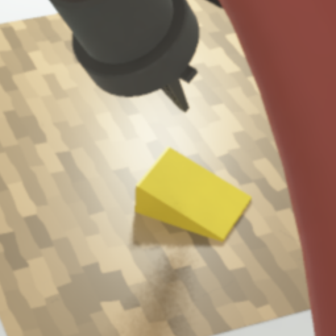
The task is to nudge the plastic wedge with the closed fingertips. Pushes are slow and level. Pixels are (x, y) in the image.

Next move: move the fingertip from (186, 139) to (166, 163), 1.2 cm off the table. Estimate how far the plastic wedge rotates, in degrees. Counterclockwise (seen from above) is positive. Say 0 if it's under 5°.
17
